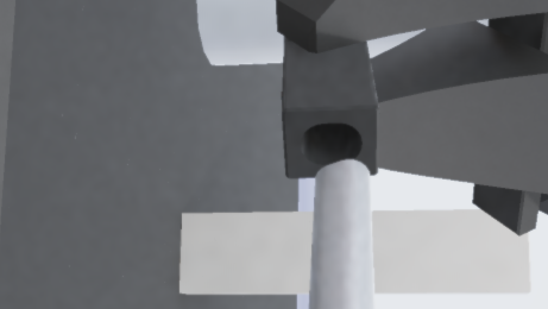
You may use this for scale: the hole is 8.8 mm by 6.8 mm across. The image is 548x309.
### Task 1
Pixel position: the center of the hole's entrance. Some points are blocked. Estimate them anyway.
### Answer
[331, 144]
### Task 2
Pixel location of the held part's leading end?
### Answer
[342, 179]
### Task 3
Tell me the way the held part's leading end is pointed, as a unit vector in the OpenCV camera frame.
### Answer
[0.01, -0.61, 0.79]
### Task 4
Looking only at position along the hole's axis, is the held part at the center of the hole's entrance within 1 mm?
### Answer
No
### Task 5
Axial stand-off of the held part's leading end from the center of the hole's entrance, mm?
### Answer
5.6 mm
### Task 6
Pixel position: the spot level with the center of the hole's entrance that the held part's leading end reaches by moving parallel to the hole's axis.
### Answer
[340, 158]
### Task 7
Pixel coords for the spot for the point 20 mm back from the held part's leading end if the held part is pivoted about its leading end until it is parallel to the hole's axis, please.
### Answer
[350, 270]
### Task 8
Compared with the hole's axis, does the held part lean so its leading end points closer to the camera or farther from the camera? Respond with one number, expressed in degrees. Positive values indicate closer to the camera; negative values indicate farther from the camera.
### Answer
+3
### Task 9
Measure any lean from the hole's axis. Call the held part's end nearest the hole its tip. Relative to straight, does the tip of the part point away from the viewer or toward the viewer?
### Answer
toward
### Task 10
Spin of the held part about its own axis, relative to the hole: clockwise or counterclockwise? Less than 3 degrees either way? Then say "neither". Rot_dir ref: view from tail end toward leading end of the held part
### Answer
Counterclockwise
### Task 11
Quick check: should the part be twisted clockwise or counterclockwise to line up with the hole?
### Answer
clockwise
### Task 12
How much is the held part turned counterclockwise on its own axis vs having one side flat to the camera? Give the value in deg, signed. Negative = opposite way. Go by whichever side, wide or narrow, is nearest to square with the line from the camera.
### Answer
+22
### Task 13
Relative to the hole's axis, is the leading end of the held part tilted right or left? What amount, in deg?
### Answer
Right, 3 degrees
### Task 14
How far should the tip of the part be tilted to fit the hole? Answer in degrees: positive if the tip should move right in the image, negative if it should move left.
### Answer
-3°
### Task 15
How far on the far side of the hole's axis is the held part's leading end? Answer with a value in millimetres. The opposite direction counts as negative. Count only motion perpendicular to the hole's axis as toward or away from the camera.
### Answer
+2.4
